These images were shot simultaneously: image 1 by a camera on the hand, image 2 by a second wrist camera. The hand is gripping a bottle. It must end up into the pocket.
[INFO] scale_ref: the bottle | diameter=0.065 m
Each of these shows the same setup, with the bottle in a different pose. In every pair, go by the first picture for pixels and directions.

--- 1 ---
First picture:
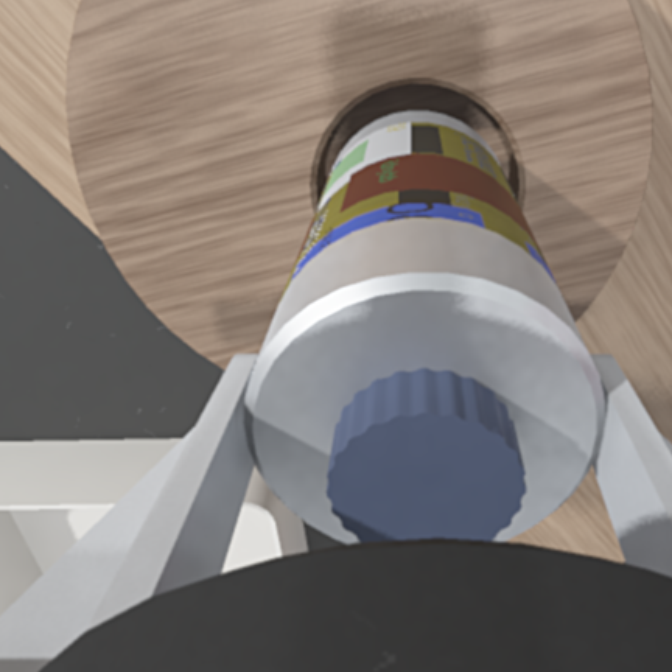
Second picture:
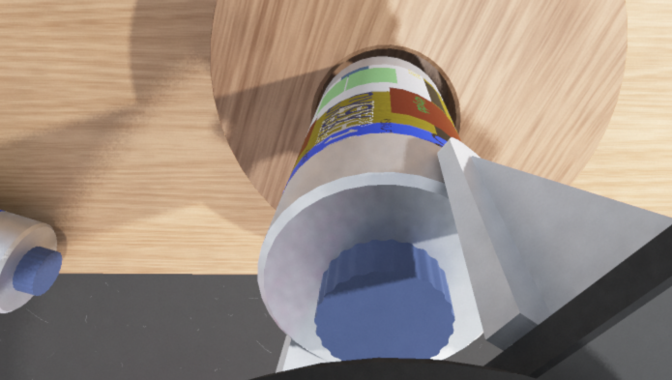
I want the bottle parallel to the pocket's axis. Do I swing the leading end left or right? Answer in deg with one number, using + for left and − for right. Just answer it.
0
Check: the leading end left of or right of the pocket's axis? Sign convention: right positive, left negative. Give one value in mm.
-0.3
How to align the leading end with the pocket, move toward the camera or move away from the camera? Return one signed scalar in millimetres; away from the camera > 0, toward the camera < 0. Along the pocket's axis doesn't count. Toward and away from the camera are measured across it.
-3.0
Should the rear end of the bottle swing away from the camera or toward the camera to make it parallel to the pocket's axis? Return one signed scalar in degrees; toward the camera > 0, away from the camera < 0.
0
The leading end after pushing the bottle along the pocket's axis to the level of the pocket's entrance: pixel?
[417, 203]

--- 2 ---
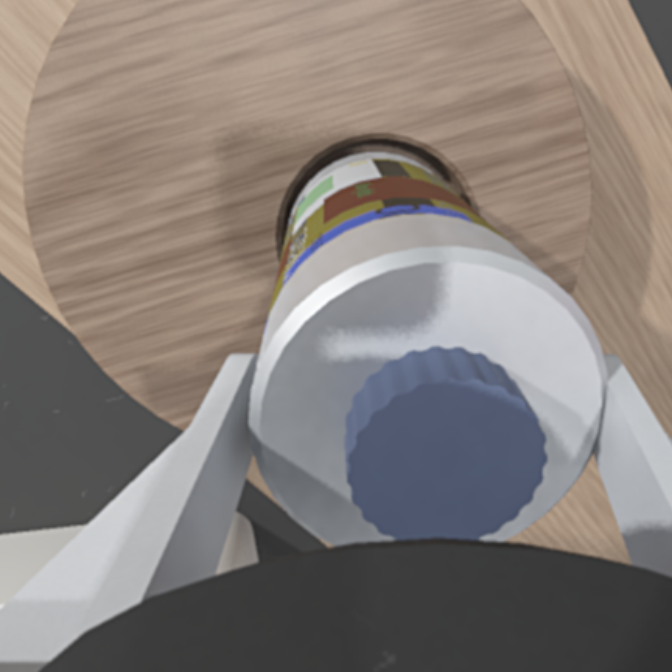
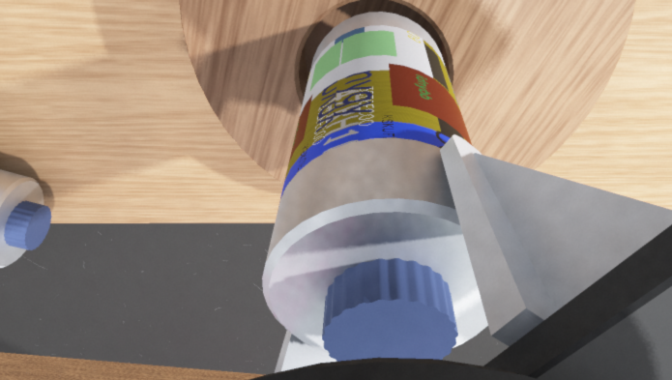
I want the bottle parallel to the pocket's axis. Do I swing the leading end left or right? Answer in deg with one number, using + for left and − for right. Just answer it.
0
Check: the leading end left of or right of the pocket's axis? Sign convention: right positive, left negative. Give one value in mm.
-1.7
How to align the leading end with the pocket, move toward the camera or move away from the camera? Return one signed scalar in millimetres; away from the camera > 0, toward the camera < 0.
1.3
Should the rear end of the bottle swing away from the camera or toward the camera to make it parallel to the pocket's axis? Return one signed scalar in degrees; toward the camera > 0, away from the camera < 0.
0
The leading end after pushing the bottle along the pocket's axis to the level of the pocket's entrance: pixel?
[376, 241]

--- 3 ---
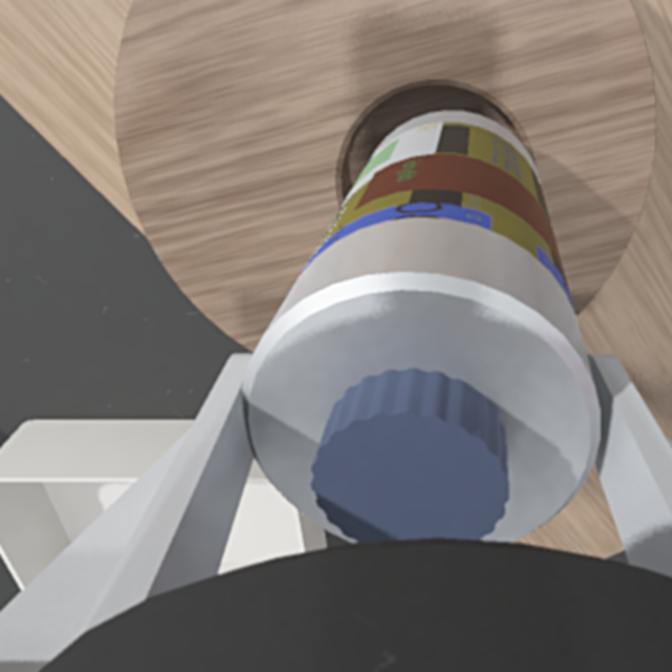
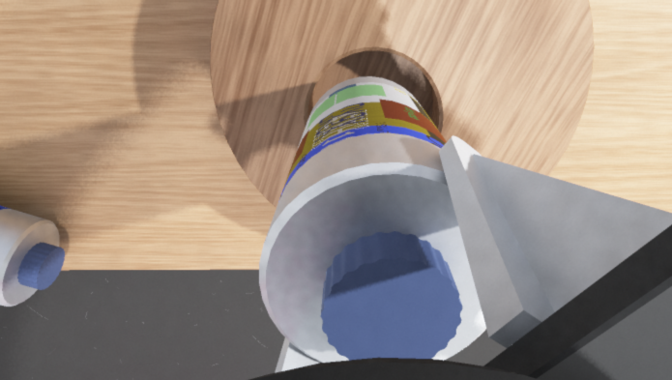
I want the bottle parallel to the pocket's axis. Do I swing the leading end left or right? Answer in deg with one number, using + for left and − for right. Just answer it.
4
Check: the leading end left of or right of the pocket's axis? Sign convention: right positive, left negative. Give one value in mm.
5.3
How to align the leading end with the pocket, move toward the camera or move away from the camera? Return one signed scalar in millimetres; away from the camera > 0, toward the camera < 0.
-0.5
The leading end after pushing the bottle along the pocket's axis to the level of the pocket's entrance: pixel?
[449, 188]

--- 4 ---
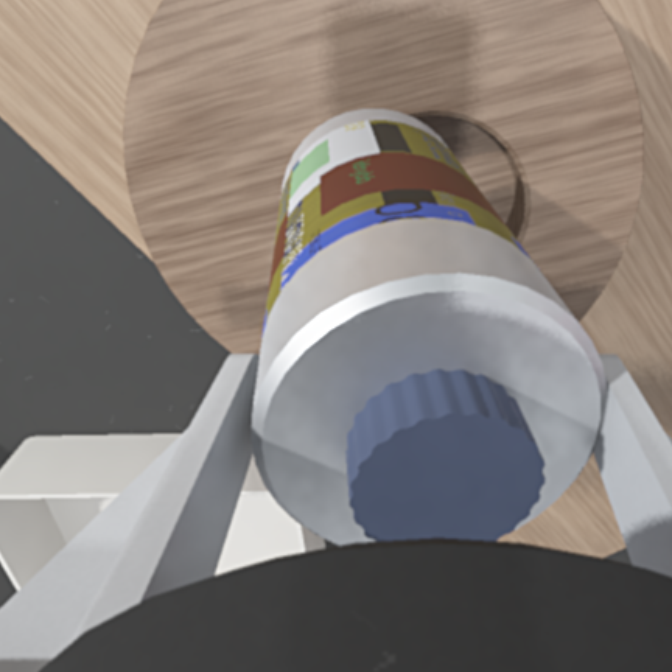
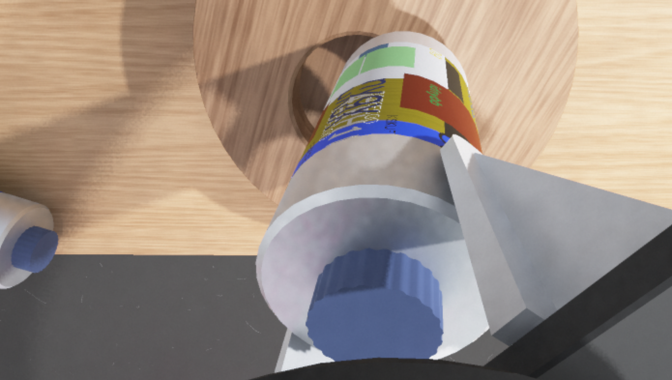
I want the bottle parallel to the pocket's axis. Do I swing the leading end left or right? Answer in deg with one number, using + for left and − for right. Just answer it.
-8
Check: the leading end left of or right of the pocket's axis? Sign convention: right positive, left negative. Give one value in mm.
-23.2
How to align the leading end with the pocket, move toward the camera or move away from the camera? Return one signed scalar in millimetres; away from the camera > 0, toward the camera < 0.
11.1
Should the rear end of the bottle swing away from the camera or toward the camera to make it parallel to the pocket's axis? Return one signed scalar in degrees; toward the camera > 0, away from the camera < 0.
0
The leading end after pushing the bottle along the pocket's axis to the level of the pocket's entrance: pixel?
[377, 183]
